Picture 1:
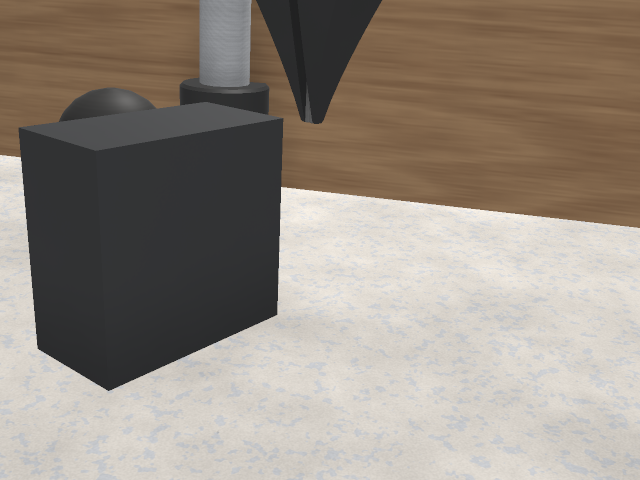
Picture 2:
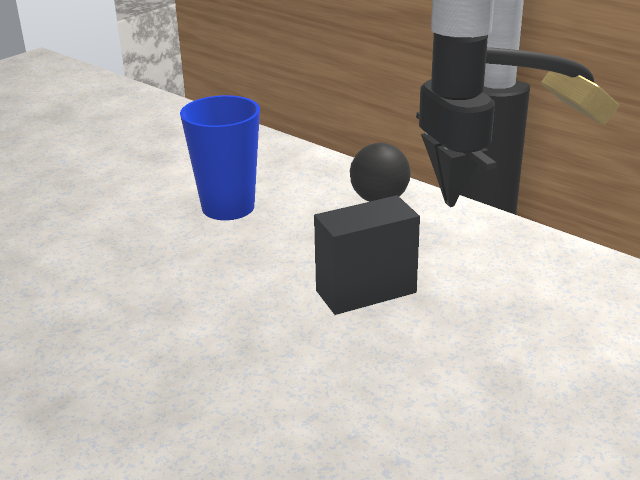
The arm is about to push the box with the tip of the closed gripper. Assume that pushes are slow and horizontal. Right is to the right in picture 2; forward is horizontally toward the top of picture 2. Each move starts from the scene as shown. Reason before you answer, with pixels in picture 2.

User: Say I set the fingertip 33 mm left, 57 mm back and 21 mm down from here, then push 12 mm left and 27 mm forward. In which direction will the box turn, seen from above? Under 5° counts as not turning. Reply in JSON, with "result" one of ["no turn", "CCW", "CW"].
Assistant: Center of mass: (366, 254)
Path: (419, 258) to (403, 242)
Looking along the push, its line passes 33 mm right of the center of mass.
Pushing on the right turns it counterclockwise.
Answer: {"result": "CCW"}

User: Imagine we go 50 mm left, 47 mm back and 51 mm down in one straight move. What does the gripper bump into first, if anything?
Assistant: Path of the gripper's tip: (449, 205) to (397, 280)
Height above the table: 72 mm to 21 mm
After 43 mm, a finger hits the box at (406, 203).
Answer: The box

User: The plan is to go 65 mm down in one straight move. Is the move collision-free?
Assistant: Path of the gripper's tip: (449, 205) to (445, 264)
Height above the table: 72 mm to 7 mm
Nothing is in the way.
Answer: Yes.

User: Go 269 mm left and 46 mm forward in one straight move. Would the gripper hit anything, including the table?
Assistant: Path of the gripper's tip: (449, 205) to (166, 187)
Height above the table: 72 mm to 72 mm
After 46 mm, a finger hits the box at (398, 196).
Answer: Yes.

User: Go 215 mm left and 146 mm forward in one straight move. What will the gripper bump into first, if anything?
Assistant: Path of the gripper's tip: (449, 205) to (230, 142)
Height above the table: 72 mm to 72 mm
After 199 mm, a finger hits the cup at (257, 113).
Answer: The cup
